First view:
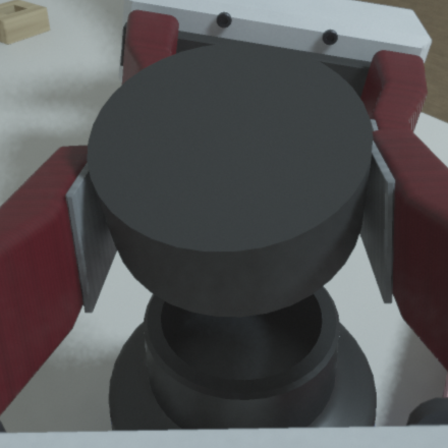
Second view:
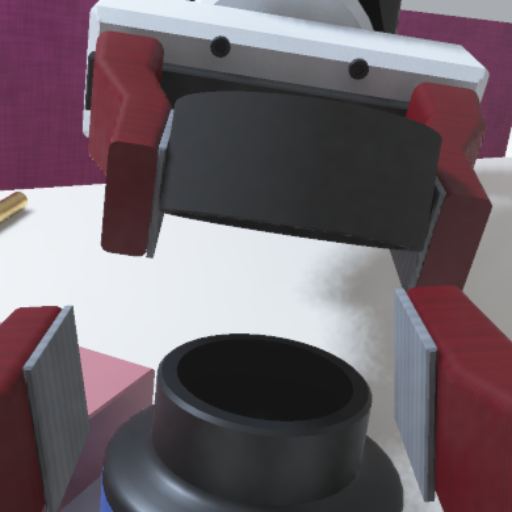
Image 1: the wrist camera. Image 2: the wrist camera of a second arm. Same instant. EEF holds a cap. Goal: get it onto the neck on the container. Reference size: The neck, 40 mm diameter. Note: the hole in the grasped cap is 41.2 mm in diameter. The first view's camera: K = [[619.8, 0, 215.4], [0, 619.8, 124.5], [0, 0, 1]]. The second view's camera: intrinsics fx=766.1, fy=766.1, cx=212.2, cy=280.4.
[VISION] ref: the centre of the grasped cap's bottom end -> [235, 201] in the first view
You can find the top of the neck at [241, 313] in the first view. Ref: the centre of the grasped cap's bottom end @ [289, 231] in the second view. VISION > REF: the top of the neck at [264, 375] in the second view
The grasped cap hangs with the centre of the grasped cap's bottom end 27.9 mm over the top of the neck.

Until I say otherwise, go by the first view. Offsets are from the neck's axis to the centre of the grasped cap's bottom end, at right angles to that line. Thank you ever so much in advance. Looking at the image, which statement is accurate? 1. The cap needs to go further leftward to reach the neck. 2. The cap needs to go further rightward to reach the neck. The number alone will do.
2
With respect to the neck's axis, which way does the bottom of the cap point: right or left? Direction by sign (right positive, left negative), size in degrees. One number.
3
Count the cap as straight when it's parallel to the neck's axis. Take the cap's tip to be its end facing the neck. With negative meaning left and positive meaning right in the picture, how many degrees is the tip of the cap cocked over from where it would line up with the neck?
3°
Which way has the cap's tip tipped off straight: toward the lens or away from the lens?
Away from the lens, by 17°.
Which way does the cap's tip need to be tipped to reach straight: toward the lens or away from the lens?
Toward the lens, by 17°.
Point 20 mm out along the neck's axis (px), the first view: [240, 235]
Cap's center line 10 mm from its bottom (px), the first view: [231, 165]
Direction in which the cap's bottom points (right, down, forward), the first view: [0.09, 0.70, 0.71]
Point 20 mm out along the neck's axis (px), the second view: [278, 274]
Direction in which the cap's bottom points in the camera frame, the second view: [-0.15, 0.99, 0.04]
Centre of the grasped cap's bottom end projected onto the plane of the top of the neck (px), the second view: [269, 375]
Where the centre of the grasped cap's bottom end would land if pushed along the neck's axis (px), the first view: [236, 314]
